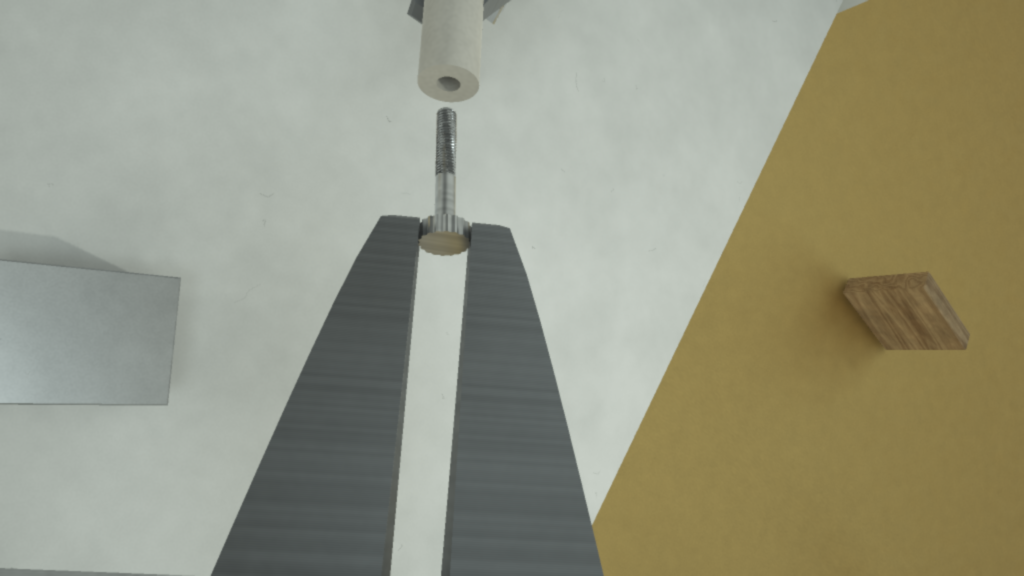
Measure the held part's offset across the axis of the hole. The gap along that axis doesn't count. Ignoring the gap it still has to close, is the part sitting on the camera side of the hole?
Yes
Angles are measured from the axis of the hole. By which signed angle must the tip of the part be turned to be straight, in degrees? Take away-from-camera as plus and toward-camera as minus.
-5.8°
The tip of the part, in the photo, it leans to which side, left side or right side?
left
